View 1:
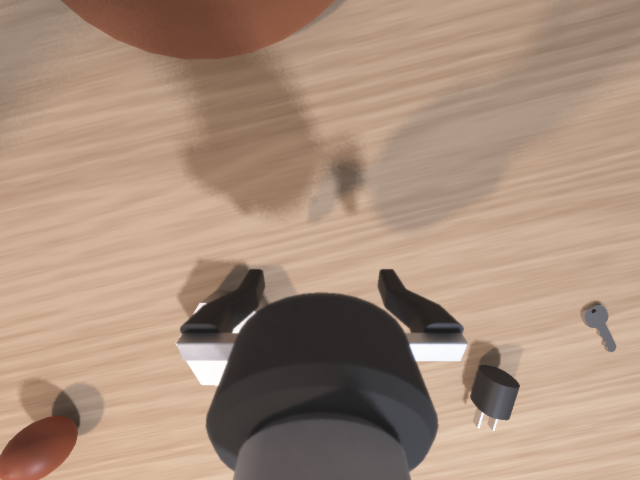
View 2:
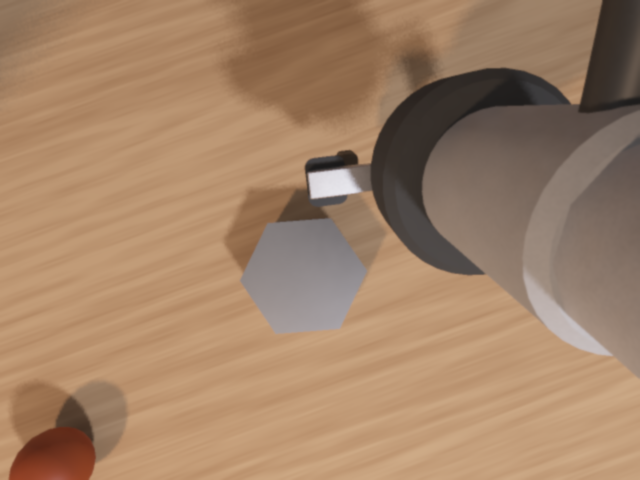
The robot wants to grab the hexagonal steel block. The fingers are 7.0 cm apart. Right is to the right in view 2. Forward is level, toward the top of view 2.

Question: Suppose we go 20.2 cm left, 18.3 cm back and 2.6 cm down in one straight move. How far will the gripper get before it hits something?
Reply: About 21.7 cm
